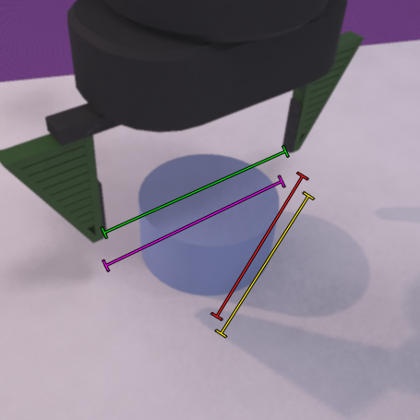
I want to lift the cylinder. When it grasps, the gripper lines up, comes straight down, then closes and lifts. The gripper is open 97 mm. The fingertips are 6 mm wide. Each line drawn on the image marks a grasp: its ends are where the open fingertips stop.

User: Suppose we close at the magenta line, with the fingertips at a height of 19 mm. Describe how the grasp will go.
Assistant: It's held firmly, and lifts cleanly.
